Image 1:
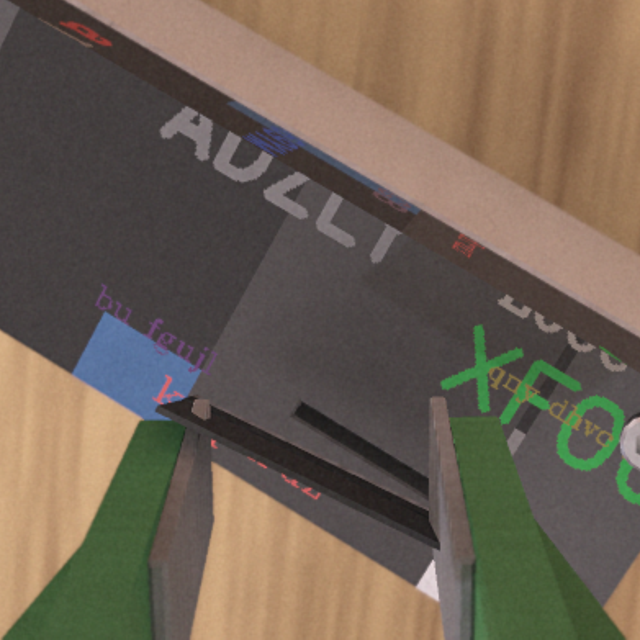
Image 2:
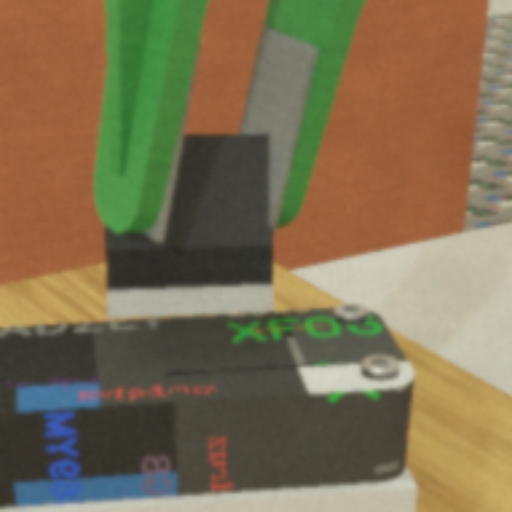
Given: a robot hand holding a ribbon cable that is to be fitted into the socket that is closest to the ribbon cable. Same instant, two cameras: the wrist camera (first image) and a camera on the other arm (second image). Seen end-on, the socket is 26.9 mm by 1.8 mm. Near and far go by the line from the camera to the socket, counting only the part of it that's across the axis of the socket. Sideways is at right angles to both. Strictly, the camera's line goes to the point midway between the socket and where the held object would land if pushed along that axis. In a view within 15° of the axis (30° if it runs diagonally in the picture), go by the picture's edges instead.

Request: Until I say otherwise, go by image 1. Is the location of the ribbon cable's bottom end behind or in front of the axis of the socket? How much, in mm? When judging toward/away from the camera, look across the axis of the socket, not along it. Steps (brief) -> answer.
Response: Image 1: leading end at (310, 455), socket at (404, 473)
Image 2: leading end at (191, 314), socket at (251, 367)
Let g be the gap along the axis, d the offset away from image 1's camera, and s the offset to the right in image 1
s ≈ -9.4 mm
In image 1 it looks 2.0 mm out along the axis: 0.37 g + 0.93 d + 0.09 s = 2.0
In image 2 it looks 8.1 mm out along the axis: 0.91 g - 0.41 d + 0.09 s = 8.1
Solving: g = 9.5 mm, d = -0.7 mm
So: In front, 0.7 mm
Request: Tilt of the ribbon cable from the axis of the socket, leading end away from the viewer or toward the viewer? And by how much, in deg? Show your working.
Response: Leading end at (310, 455)
20 mm back along its center line: (303, 472)
If it were straight, that would be at (260, 533)
The difference has a component of 69.0 px toward the viewer
At about 10.96 px/mm, that's 69.0 / 10.96 = 6.3 mm
Its tail end leans asin(6.3 / 20) = 18° that way, so its leading end points away from the viewer
So: Away, 18°
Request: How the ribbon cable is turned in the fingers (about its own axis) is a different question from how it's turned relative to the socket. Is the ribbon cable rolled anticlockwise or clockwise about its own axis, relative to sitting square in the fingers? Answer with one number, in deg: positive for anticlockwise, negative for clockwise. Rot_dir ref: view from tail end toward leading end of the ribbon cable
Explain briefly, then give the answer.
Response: Across its leading end, its midline runs from (197, 399) to (425, 511)
Square in the fingers, that would run from (183, 456) to (437, 454)
So it's rolled about 26° clockwise
So: -26
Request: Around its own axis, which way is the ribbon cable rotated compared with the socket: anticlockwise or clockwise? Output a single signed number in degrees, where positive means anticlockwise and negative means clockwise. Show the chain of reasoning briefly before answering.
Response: Across its leading end, its midline runs from (197, 399) to (425, 511)
Matched to the socket, that would run from (202, 389) to (420, 521)
So it's rolled about 5° anticlockwise
So: 5
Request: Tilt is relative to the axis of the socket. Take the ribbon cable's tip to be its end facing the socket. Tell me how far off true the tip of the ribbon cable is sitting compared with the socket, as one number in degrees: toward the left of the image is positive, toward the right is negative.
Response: 2°
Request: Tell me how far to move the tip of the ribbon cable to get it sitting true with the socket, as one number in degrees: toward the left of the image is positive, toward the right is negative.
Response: -2°
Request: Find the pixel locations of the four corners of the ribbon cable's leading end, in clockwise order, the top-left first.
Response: (199, 395), (427, 507), (423, 515), (195, 403)
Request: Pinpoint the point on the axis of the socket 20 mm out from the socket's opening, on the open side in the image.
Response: (373, 549)
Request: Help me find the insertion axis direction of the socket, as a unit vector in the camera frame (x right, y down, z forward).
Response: [0.18, -0.14, 0.97]
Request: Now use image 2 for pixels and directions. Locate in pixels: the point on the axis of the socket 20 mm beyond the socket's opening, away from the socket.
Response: (253, 244)
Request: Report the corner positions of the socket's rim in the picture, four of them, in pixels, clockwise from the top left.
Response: (167, 370), (333, 360), (335, 364), (168, 375)
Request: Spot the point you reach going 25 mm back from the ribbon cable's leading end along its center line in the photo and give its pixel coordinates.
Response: (187, 143)
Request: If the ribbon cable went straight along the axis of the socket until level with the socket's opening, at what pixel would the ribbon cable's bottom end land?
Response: (192, 370)
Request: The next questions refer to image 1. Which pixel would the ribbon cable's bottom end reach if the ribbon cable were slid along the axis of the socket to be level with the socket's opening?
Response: (329, 425)
